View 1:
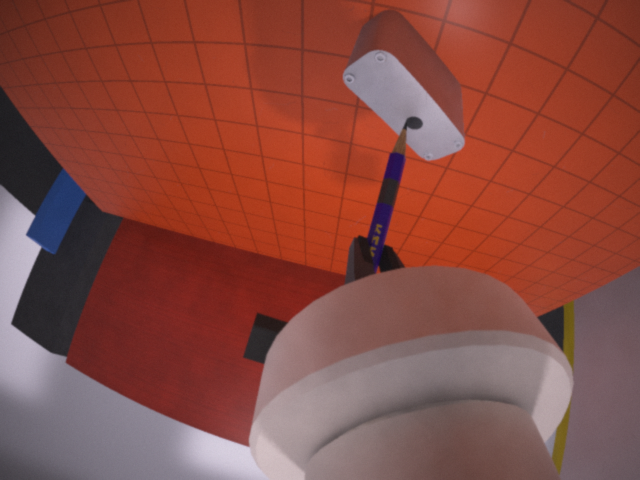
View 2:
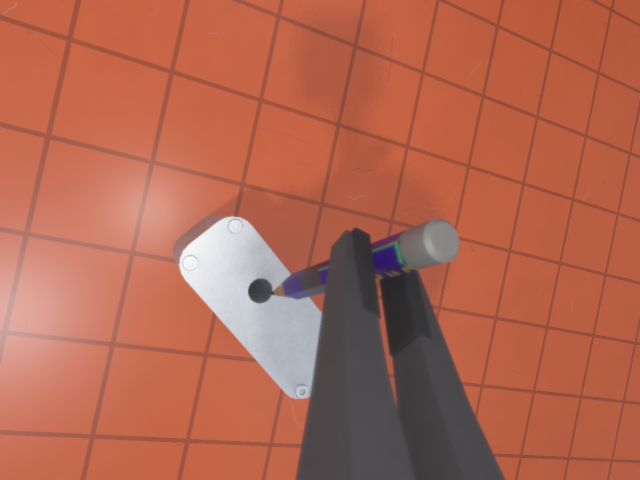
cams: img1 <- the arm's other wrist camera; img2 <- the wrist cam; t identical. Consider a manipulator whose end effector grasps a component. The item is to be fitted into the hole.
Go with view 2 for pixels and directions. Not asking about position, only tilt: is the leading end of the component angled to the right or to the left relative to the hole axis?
Left
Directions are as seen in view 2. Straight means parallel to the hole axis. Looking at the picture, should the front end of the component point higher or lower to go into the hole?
higher
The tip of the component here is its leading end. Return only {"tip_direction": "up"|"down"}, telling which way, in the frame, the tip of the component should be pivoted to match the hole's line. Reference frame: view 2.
{"tip_direction": "up"}
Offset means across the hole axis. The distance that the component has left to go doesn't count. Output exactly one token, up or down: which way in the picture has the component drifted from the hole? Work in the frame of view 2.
down
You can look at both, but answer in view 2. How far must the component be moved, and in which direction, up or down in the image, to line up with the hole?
1 mm up
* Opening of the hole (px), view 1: (414, 123)
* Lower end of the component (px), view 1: (406, 122)
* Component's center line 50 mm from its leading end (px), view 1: (386, 201)
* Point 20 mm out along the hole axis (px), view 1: (411, 147)
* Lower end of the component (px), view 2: (272, 293)
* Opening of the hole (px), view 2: (260, 290)
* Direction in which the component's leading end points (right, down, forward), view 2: [-0.44, 0.21, 0.87]
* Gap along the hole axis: 1 mm
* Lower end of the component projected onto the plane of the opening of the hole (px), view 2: (271, 293)
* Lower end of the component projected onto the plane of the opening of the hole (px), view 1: (406, 120)
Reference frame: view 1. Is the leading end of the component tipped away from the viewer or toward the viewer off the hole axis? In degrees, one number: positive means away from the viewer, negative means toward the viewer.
-16
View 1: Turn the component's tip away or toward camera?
away
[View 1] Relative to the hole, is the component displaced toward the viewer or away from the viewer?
Toward the viewer
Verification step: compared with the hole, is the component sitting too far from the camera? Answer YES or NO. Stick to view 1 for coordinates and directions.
NO
